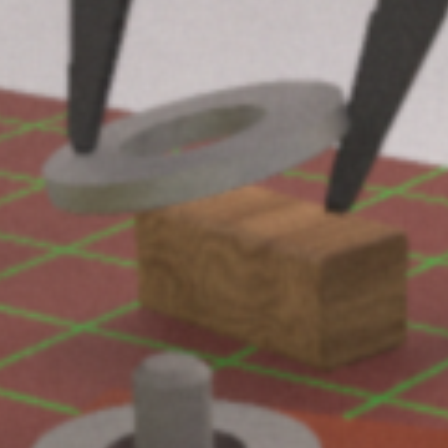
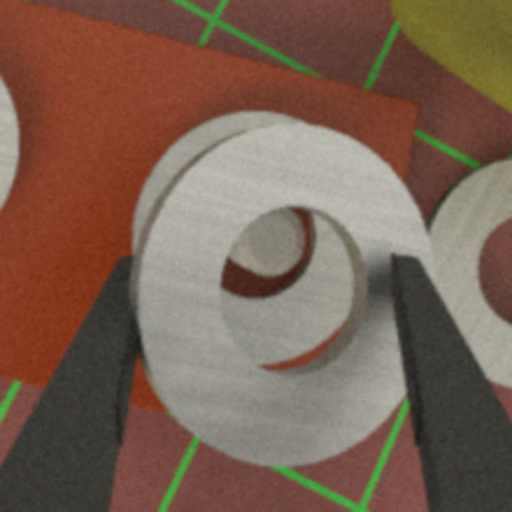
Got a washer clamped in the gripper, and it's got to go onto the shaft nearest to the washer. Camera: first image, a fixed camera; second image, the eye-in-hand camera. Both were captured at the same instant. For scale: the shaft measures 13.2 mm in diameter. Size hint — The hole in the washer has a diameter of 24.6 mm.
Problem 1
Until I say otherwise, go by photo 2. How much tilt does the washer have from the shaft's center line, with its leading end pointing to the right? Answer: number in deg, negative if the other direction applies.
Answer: -12
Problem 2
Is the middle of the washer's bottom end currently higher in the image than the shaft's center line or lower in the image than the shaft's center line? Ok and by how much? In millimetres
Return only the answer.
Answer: Lower, 5.0 mm
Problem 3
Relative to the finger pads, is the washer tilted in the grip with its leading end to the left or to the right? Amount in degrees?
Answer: Left, 23 degrees
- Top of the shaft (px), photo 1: (170,362)
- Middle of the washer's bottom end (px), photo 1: (199,160)
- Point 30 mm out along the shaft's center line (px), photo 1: (163,180)
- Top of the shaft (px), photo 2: (272,240)
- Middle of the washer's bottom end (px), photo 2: (282,286)
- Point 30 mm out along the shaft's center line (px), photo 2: (310,251)
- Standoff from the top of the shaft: 31.8 mm
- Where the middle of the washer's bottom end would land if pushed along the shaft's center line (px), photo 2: (246,268)
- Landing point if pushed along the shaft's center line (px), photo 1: (206,353)
